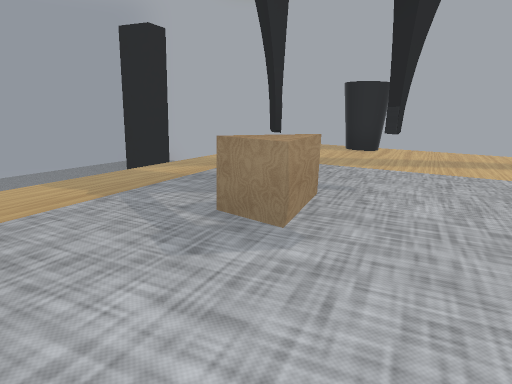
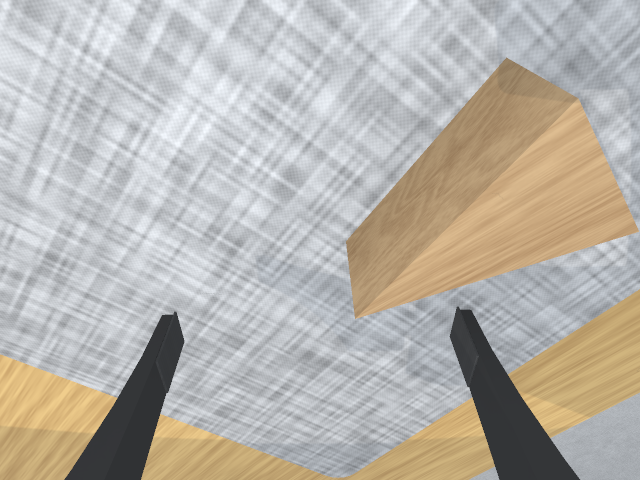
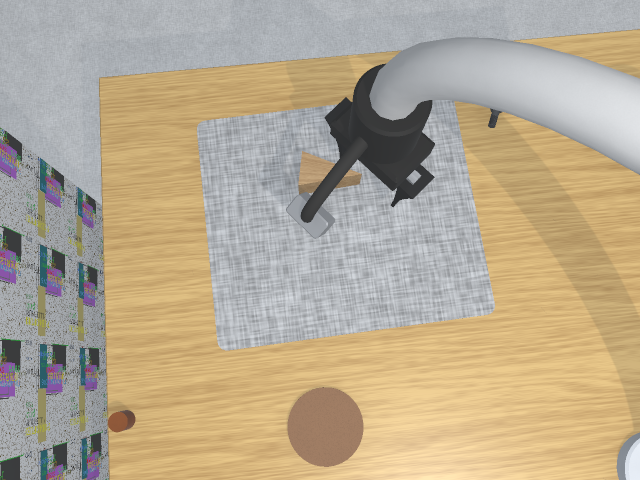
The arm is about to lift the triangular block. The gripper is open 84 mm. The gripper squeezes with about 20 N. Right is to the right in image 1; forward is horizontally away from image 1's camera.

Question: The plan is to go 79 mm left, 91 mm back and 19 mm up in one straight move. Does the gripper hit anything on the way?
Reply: No
